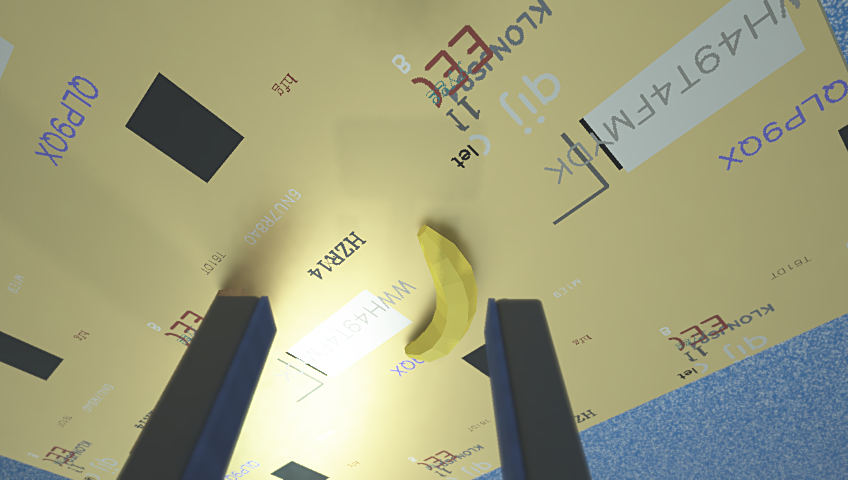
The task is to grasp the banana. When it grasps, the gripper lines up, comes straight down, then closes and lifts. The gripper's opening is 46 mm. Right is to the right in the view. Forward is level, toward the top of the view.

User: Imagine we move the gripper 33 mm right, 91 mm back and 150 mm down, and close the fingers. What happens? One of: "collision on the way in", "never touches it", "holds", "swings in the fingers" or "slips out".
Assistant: collision on the way in
